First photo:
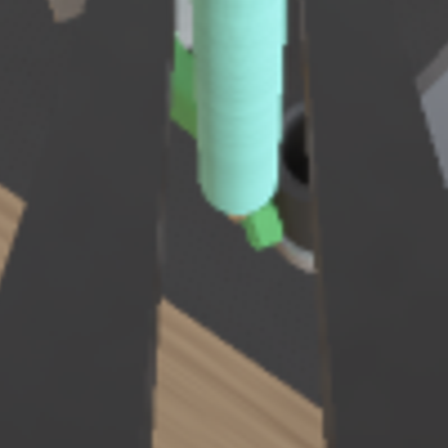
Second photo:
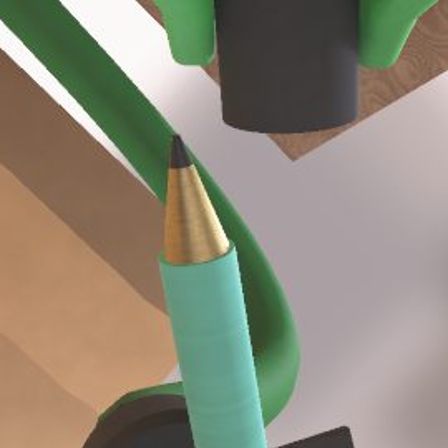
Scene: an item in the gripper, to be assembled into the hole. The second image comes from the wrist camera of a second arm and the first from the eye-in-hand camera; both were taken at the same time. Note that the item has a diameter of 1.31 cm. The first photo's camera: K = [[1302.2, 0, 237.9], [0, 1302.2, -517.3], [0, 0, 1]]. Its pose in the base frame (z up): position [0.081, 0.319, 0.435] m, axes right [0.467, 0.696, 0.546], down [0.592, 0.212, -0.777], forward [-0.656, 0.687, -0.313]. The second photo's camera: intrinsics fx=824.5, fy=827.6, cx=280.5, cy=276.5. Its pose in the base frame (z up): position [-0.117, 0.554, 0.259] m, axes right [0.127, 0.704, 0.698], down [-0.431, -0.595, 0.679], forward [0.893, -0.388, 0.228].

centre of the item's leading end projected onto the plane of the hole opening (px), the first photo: (240, 228)
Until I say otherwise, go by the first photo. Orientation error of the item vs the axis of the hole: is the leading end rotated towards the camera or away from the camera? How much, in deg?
towards, 3°
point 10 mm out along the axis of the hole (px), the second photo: (293, 180)
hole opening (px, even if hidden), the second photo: (290, 114)
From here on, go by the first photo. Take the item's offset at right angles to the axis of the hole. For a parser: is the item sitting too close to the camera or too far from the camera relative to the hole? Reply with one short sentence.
It is too close to the camera.
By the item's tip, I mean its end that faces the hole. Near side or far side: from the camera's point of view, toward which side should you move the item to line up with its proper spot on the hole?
Far side
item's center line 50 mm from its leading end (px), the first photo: (238, 88)
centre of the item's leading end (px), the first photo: (238, 219)
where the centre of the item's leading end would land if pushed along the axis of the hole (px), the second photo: (172, 106)
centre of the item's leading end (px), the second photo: (175, 135)
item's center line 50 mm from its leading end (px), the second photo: (224, 406)
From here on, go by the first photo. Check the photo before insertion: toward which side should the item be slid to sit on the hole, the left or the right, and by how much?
The right, 15.8 mm
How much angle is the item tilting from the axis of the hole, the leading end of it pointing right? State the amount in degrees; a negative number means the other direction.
-4
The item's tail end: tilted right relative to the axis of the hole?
yes
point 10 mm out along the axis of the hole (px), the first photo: (315, 124)
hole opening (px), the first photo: (316, 144)
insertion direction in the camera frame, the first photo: [0.07, 0.72, 0.69]
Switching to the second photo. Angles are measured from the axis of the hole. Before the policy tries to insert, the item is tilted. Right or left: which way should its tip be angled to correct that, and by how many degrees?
Right, 5 degrees
